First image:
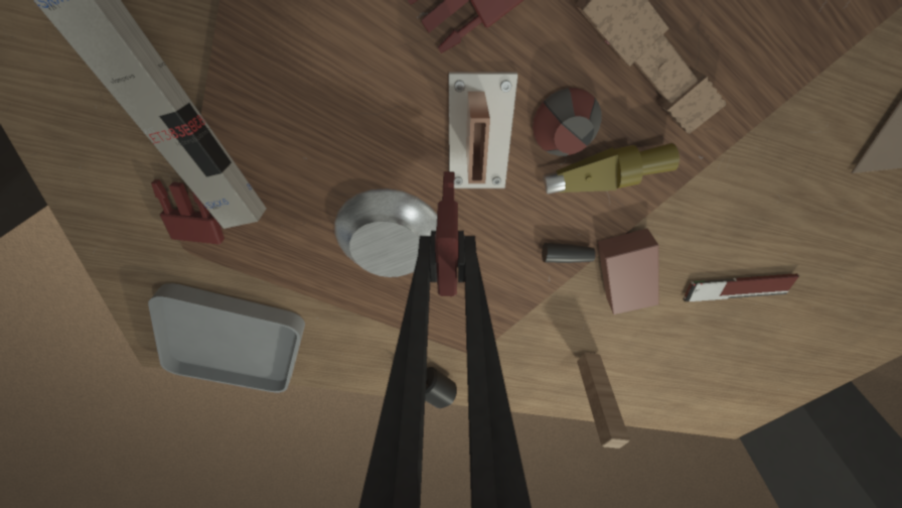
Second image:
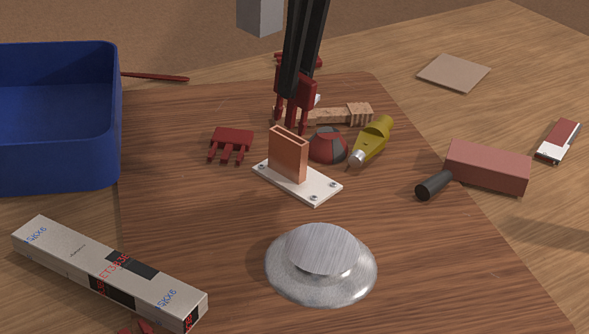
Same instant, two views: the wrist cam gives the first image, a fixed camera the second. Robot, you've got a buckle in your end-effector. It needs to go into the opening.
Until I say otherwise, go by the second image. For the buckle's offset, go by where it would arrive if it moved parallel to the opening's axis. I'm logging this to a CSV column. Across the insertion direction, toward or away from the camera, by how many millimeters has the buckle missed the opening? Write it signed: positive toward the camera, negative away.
18

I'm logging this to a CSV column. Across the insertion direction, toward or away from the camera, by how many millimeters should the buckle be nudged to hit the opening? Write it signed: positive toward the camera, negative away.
-18

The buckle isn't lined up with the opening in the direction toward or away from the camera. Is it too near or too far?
Too near

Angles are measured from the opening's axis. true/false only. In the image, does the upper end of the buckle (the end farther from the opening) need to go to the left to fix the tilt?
true

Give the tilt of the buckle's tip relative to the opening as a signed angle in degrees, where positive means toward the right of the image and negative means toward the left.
-3.6°

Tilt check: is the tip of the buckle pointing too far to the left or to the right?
left

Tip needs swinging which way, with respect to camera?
Toward the camera.

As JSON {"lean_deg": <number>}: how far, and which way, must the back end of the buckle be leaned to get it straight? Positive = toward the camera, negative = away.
{"lean_deg": -4.2}
